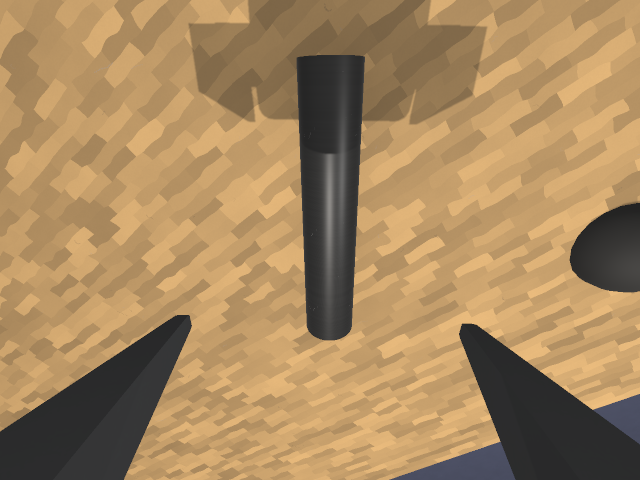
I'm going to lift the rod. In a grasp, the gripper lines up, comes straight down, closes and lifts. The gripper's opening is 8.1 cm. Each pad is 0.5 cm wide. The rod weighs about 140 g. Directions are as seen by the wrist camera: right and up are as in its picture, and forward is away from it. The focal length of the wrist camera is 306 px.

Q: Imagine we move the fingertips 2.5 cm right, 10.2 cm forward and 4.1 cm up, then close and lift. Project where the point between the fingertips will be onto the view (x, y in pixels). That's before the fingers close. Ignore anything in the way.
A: (361, 216)

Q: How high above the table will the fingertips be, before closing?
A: 1.2 cm

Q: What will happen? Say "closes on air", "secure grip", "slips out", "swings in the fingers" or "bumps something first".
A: secure grip

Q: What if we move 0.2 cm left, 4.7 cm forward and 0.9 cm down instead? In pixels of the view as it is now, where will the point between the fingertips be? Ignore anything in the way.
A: (317, 316)

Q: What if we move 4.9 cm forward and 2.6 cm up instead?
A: (322, 238)
